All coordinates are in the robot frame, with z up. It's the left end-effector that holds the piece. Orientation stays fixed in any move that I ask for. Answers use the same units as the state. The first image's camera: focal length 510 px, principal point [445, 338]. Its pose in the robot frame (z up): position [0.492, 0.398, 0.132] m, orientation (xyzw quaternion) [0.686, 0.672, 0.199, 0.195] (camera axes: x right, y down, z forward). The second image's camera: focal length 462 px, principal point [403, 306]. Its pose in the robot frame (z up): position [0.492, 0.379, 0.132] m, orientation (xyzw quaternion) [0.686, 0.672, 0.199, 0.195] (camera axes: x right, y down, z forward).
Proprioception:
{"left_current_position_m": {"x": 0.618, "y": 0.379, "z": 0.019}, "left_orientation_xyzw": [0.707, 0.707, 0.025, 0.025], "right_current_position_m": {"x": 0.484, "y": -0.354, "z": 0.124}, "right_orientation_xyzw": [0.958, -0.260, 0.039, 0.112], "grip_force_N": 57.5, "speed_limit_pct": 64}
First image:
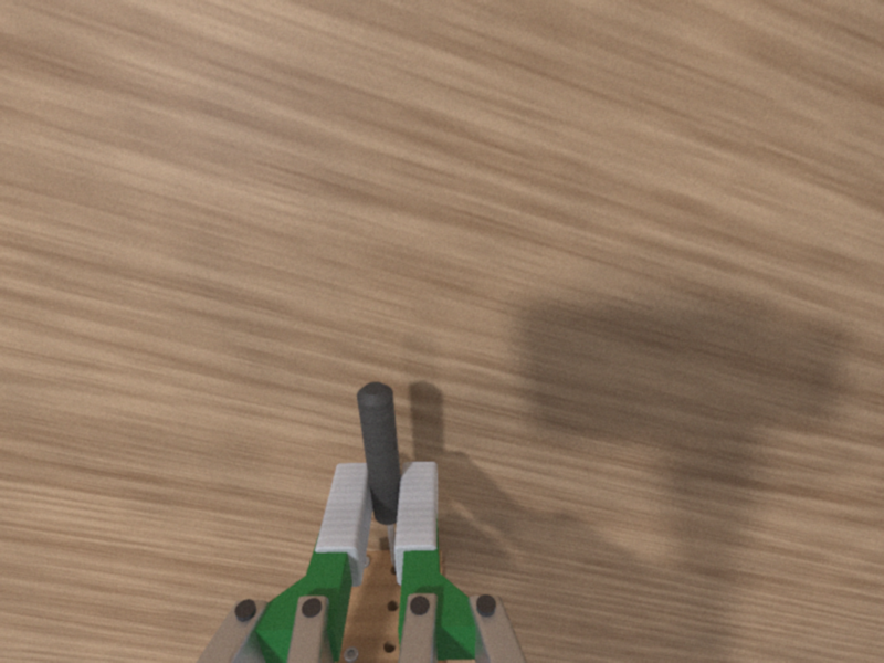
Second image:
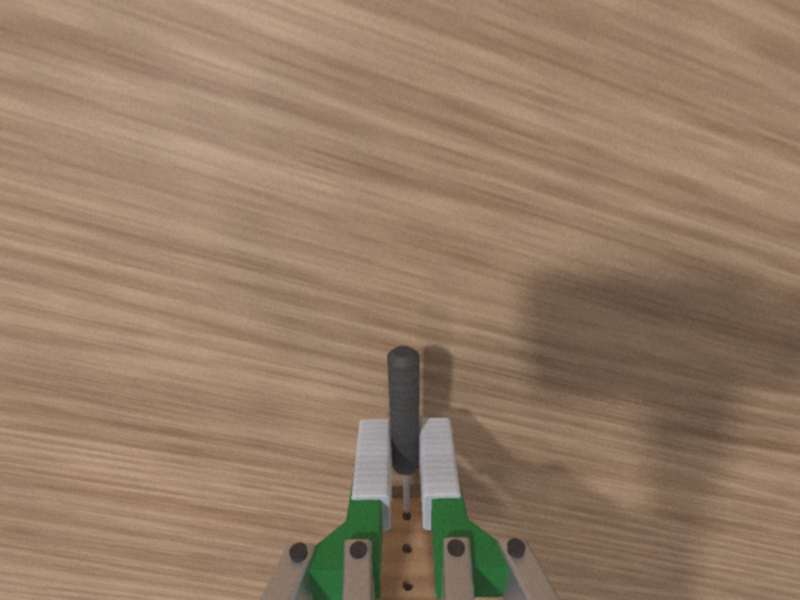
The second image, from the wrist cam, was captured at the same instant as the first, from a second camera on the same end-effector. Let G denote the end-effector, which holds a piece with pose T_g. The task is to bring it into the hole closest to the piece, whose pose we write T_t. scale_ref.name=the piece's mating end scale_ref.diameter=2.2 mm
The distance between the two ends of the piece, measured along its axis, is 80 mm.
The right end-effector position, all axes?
{"x": 0.484, "y": -0.354, "z": 0.124}
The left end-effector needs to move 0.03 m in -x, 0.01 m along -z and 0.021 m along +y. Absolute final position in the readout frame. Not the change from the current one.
{"x": 0.588, "y": 0.400, "z": 0.009}
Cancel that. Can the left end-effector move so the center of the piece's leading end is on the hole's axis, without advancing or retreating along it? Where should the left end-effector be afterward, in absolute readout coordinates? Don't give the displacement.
{"x": 0.618, "y": 0.379, "z": 0.019}
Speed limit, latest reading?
64%
